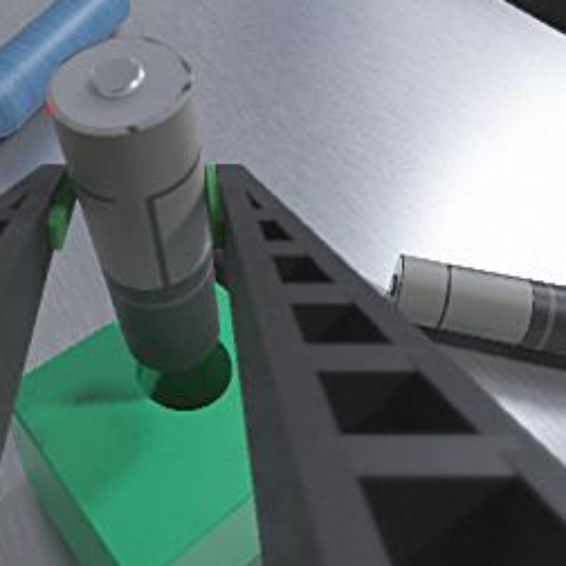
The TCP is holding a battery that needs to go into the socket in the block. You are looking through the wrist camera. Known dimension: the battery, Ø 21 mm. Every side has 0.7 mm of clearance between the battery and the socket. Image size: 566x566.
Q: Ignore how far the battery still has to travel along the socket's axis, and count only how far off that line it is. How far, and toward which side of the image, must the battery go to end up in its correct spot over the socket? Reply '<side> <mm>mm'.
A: right 3mm

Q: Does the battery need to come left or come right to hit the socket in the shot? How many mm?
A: Right, 3 mm

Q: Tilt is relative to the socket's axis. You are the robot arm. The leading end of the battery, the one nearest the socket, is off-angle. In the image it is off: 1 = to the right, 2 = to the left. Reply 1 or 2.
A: 1

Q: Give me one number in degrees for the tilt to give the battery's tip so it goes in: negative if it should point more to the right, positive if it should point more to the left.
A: +6°

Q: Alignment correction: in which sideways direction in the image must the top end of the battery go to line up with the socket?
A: Right

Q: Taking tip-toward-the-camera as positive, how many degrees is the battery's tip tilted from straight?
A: -6 degrees
